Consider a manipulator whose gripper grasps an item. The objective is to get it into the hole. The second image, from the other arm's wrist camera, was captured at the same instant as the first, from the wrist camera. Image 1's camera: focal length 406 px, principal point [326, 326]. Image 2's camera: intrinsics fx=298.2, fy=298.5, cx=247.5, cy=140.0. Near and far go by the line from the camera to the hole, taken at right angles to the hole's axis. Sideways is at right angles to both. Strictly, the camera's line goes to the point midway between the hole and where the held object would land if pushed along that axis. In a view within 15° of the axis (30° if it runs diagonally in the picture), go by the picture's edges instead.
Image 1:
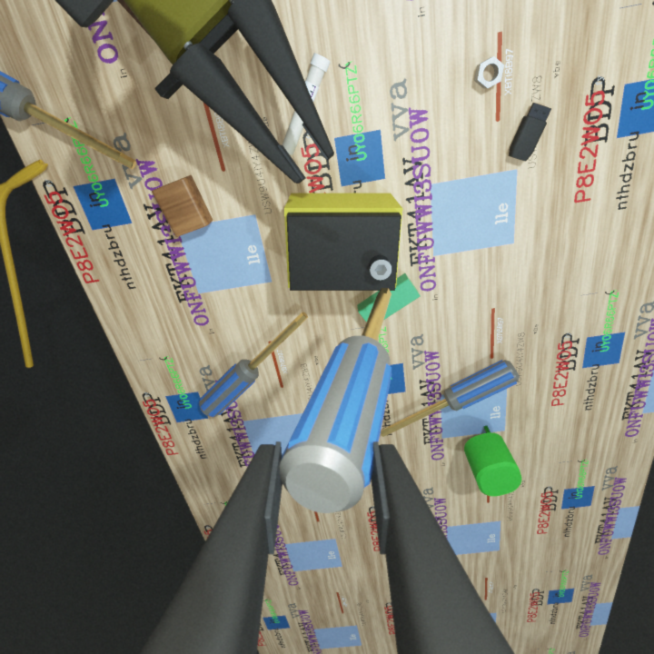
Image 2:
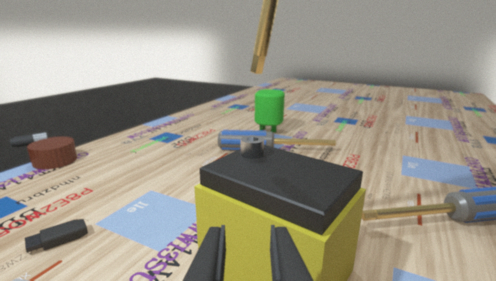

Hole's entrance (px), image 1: [380, 269]
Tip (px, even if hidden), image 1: [384, 293]
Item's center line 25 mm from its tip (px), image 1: [379, 309]
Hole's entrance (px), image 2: [252, 139]
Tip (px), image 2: [256, 72]
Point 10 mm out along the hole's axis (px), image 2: [252, 123]
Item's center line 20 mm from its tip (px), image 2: [263, 35]
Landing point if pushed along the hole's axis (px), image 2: [255, 140]
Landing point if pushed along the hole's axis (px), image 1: [377, 269]

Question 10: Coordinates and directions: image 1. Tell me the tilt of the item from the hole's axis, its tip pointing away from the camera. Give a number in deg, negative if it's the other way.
7

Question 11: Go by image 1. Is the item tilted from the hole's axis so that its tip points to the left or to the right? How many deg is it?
Right, 13 degrees

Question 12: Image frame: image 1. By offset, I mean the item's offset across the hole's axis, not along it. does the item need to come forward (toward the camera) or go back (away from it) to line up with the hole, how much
back, 1.4 mm

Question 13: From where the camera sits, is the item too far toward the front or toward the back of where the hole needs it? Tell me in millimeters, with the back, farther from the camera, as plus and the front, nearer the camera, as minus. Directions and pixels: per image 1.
-1.4 mm

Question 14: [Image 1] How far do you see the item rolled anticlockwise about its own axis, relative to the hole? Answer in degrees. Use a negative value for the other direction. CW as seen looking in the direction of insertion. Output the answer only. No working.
0
